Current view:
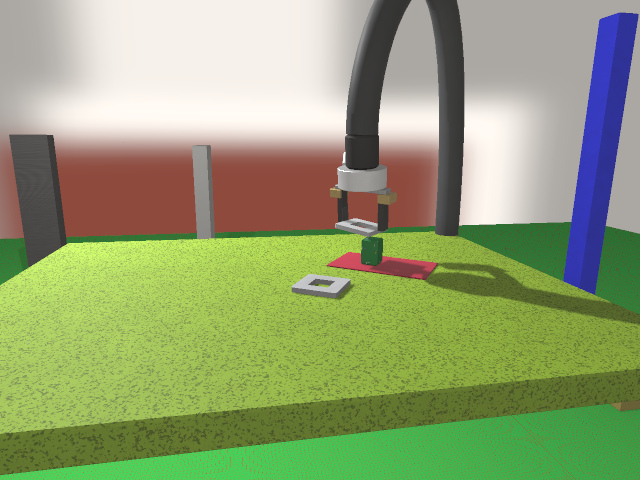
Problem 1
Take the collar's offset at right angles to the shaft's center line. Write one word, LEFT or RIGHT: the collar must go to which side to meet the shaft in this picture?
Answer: RIGHT
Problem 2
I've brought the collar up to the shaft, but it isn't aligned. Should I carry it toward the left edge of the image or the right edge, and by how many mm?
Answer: The right edge, 17 mm
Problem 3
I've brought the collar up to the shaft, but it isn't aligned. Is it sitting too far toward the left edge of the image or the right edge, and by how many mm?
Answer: The left edge, 17 mm
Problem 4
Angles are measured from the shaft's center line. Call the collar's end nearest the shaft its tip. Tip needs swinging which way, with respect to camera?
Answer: Toward the camera.
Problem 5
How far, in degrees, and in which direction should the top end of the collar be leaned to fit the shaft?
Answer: 5° to the left
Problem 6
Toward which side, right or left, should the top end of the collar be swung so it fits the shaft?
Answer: left
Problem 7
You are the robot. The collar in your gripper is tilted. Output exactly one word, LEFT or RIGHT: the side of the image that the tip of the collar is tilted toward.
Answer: LEFT
